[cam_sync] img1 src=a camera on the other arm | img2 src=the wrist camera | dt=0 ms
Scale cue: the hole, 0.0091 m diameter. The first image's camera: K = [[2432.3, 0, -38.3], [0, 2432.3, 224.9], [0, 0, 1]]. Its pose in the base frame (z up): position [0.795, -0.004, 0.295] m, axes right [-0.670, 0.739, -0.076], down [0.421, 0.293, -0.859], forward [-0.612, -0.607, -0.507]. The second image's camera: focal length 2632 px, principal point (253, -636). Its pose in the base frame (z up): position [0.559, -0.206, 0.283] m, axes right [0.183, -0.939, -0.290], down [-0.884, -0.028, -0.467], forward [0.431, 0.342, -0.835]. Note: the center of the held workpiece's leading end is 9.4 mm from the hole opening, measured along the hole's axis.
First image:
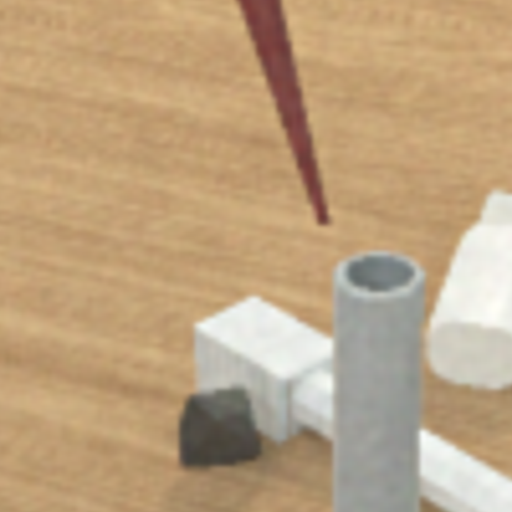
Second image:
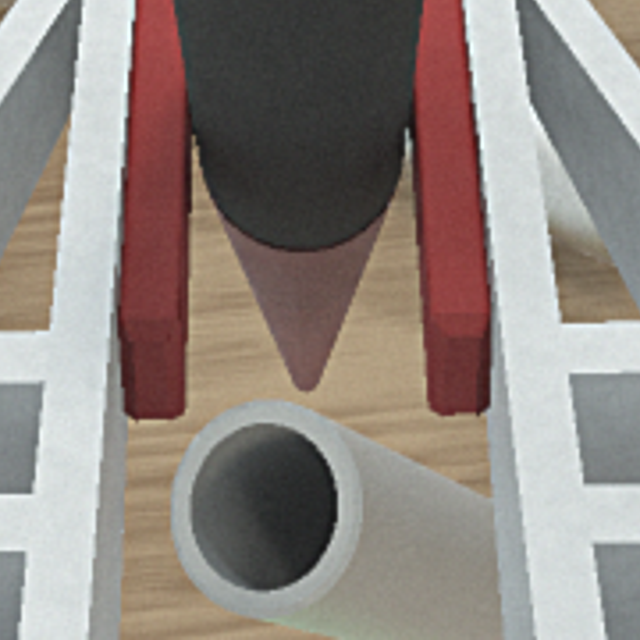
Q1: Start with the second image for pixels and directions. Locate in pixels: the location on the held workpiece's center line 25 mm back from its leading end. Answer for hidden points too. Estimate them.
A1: (304, 292)

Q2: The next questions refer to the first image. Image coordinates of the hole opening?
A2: (379, 273)

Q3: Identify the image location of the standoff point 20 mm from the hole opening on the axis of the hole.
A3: (380, 139)

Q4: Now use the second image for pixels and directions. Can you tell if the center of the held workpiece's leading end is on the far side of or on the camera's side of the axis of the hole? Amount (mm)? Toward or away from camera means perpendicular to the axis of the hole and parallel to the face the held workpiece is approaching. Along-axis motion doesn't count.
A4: 3 mm to the camera's side

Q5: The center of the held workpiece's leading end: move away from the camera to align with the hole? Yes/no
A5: Yes

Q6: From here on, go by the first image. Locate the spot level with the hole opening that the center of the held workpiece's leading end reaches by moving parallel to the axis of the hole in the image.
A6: (324, 285)

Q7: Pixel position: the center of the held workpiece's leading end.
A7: (324, 223)

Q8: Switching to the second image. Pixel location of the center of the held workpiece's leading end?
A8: (306, 377)

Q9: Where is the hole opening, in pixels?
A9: (263, 506)

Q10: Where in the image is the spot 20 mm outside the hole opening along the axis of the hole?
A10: (153, 465)

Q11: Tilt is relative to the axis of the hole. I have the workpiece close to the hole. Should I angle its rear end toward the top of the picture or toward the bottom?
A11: Bottom

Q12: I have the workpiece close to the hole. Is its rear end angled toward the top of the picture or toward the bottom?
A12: Top

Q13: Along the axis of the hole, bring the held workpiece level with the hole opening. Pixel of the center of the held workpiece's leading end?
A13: (349, 400)

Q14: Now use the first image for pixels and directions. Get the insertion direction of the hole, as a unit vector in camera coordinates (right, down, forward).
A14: [0.08, 0.86, 0.51]

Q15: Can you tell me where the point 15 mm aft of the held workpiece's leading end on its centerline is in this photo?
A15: (294, 119)

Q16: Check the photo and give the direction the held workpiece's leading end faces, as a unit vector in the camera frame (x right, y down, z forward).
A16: [0.31, 0.88, 0.37]

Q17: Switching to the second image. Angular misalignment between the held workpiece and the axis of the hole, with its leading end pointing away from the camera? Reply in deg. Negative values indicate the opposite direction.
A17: 14

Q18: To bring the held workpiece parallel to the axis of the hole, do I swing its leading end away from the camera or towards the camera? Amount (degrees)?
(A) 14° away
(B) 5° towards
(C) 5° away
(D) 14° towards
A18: D

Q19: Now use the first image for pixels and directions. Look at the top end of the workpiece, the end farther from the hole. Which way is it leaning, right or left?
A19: Left

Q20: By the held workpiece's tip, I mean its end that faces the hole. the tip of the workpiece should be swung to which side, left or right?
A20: left
